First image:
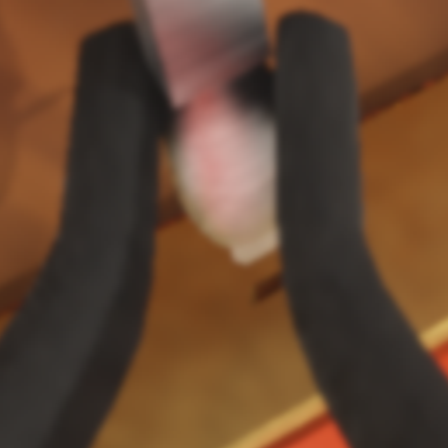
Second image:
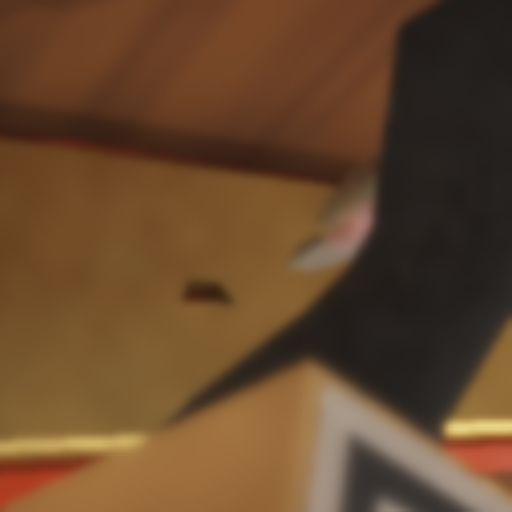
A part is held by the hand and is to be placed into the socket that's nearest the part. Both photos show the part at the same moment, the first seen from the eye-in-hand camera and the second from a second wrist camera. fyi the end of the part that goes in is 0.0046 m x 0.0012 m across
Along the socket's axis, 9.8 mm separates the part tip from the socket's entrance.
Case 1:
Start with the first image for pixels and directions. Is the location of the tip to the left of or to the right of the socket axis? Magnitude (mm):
Left, 0.6 mm
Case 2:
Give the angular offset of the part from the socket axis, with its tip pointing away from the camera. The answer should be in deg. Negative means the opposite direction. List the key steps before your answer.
Tip at x=257, y=253
30 mm back along its center line: x=202, y=27
If it were straight, that would be at x=206, y=50
The difference has a component of 23.5 px further from the camera
At about 10.88 px/mm, that's 23.5 / 10.88 = 2.2 mm
Its back end leans asin(2.2 / 30) = 4° that way, so its tip points nearer to the camera
Answer: -4
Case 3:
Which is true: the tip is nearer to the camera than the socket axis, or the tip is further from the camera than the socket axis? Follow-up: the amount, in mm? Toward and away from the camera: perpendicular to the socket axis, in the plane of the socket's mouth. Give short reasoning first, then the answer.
The first image: tip at x=257, y=253, socket at x=271, y=284
The second image: tip at x=296, y=264, socket at x=206, y=291
Let g be the gap along the axis, d the offset away from the first image's camera, and s the offset to the right in the first image
s ≈ -0.6 mm
In the first image it looks 2.8 mm out along the axis: 0.47 g + 0.88 d = 2.8
In the second image it looks 6.3 mm out along the axis: 0.76 g + 0.4 d + 0.51 s = 6.3
Solving: g = 9.8 mm, d = -2.0 mm
Answer: Nearer, 2.0 mm
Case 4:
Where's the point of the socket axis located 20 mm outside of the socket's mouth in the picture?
x=243, y=168
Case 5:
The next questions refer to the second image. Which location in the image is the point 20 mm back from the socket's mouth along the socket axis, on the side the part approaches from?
x=409, y=187
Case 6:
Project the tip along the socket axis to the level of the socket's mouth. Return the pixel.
x=200, y=313
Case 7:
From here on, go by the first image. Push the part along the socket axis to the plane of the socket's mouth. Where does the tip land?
x=270, y=306
